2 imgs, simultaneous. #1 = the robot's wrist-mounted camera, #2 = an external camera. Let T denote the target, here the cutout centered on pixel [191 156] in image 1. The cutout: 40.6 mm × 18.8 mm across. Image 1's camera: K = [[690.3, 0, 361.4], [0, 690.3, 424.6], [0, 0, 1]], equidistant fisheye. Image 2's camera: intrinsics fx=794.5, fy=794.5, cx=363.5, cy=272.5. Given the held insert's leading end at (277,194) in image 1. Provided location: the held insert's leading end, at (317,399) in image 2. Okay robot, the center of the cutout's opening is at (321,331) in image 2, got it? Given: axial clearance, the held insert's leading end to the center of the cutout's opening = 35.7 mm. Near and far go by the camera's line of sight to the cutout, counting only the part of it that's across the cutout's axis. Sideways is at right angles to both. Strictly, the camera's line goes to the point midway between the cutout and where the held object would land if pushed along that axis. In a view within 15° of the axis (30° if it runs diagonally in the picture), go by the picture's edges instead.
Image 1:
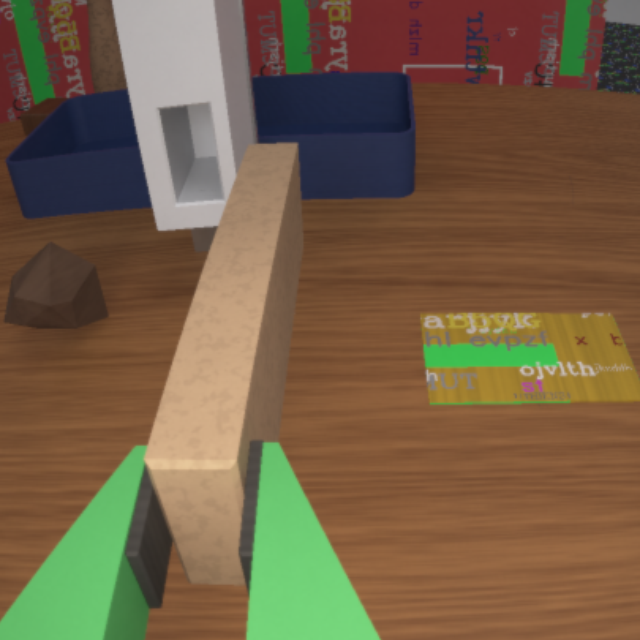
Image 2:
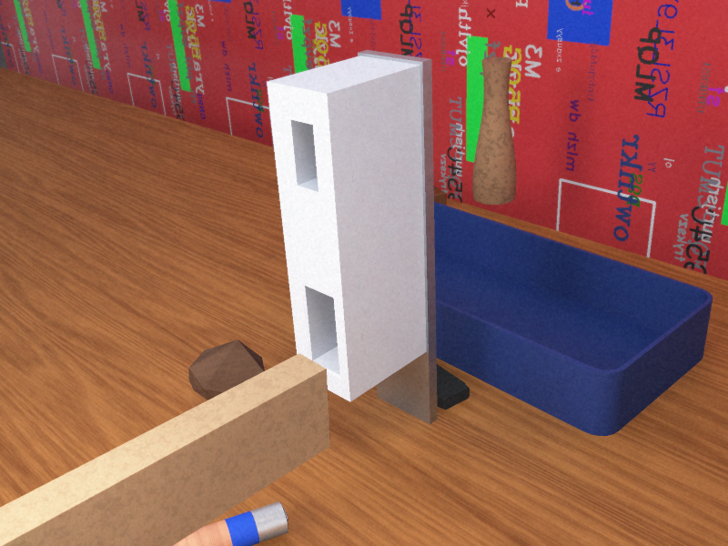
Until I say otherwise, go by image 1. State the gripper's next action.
Shift the held insert 33.0 mm left and 12.7 mm away from the camera. Then guide it straight in.
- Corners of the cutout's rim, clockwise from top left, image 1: (158,110), (208,104), (222,200), (176,204)
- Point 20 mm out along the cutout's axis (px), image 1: (181,179)
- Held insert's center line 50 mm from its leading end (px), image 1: (258,276)
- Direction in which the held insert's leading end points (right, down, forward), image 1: [0.00, -0.71, 0.71]
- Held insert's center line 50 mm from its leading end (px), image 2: (212,458)
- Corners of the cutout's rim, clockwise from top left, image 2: (303,286), (332,299), (338,376), (310,361)
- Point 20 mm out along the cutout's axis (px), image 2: (287,350)
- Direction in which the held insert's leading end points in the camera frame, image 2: [0.71, -0.33, 0.62]
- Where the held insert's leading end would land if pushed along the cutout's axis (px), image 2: (378,360)
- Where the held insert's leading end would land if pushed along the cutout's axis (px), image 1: (284,150)

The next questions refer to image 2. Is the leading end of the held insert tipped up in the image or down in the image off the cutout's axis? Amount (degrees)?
Down, 2°
